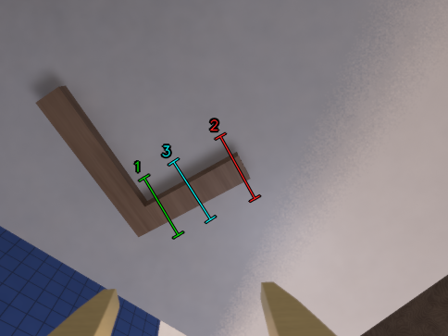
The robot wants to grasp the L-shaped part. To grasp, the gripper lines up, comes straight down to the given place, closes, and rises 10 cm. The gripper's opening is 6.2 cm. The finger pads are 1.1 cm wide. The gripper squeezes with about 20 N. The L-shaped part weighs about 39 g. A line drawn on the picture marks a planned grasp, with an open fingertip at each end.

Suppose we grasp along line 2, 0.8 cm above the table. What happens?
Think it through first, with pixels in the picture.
Open fingertips: [220, 136] and [254, 198]
Way in: clear.
The fingers overlap it by 0.6 cm from their tips.
Width at the pads: 2.1 cm
Once gripped, the pads press on it head-on.
Weight: about 39 g
Center of mass: [143, 177], 8.1 cm horizontally from the middle of where it's gripped
The pads can hold that.
Answer: It's held firmly, and lifts cleanly.
